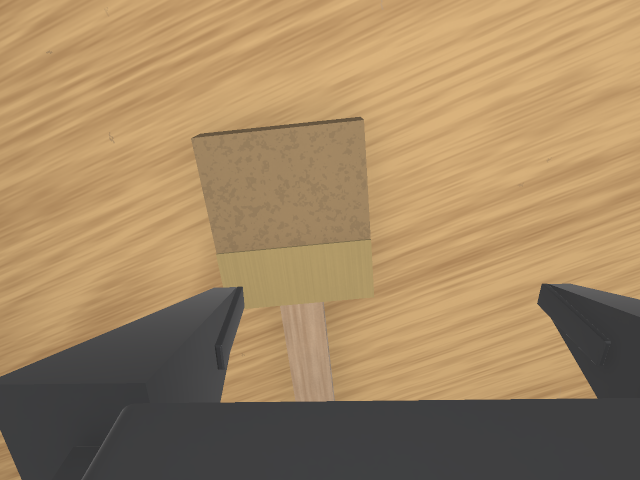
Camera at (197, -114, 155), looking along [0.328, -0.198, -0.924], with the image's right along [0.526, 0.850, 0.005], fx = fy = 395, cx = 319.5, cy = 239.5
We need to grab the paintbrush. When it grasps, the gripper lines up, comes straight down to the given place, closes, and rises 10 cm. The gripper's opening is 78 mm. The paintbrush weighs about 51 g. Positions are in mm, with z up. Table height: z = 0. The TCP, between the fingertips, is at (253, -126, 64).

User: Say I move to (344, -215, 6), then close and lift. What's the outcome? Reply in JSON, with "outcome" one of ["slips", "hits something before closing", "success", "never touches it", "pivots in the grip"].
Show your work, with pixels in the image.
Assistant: Open fingertips: (226, 445) and (376, 443)
Their height above the table: 6 mm
Way in: clear.
The fingers overlap it by 6 mm from their tips.
Width at the pads: 17 mm
Once gripped, the pads press on it head-on.
Weight: about 51 g
Center of mass: (299, 279), 98 mm horizontally from the middle of where it's gripped
The pads can hold that.
Answer: {"outcome": "success"}
